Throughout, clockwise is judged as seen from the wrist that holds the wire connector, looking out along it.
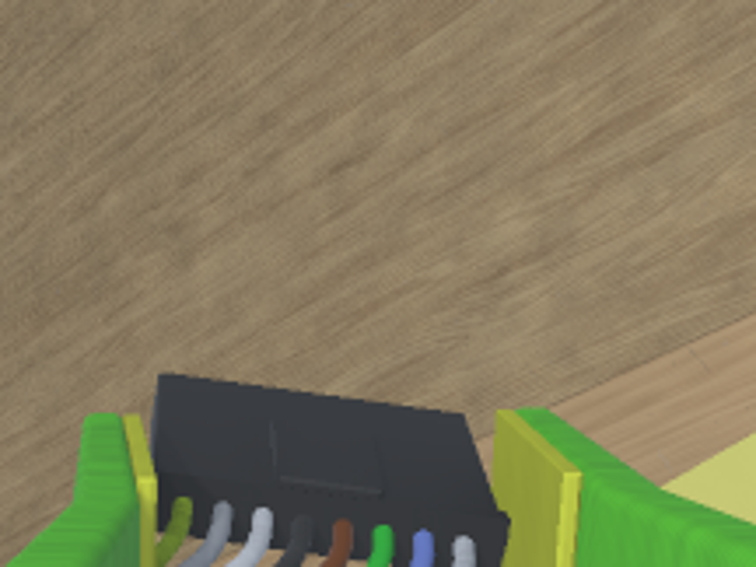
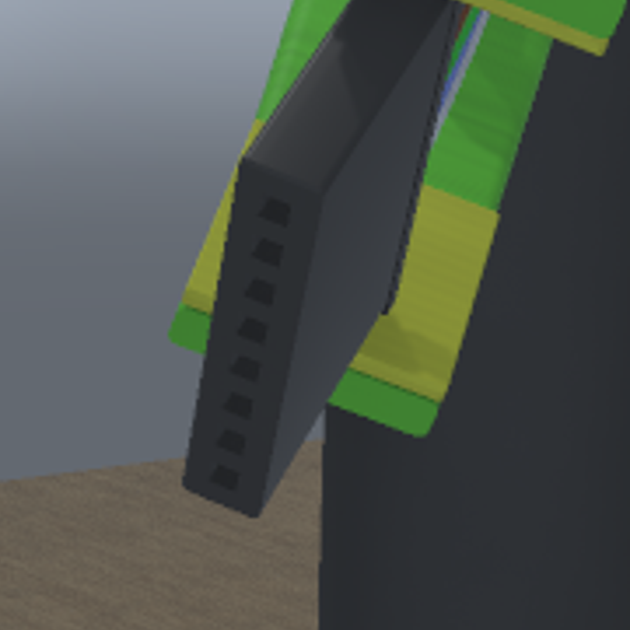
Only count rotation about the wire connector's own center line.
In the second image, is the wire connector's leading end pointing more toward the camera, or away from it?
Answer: toward

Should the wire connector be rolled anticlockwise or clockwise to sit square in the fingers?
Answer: anticlockwise
